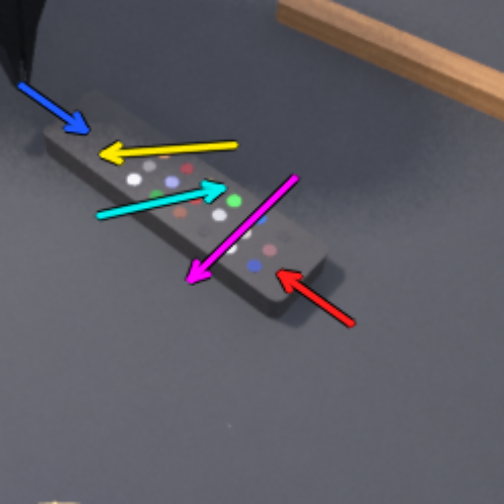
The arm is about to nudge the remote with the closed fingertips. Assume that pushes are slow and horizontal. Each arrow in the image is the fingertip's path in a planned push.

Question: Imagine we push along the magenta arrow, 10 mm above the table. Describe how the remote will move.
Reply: It slides, and turns clockwise by about 35° (seen from above).
